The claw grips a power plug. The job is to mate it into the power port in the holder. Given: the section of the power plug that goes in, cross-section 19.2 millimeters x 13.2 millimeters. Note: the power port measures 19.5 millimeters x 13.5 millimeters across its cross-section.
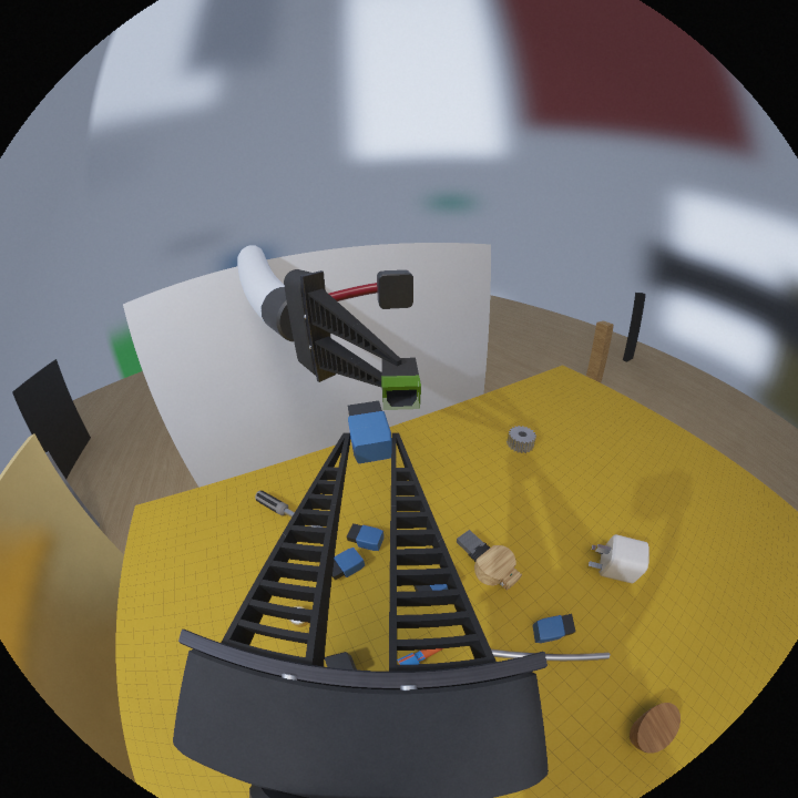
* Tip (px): (364, 411)
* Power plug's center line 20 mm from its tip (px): (369, 433)
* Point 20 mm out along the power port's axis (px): (403, 419)
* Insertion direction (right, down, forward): [-0.05, -0.61, 0.79]
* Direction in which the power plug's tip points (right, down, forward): [-0.24, -0.59, 0.77]
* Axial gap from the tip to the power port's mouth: 12.5 mm
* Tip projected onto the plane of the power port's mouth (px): (364, 398)
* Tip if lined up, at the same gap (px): (402, 410)
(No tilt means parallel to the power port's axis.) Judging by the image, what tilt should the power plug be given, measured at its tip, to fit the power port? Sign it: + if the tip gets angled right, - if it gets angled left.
11°
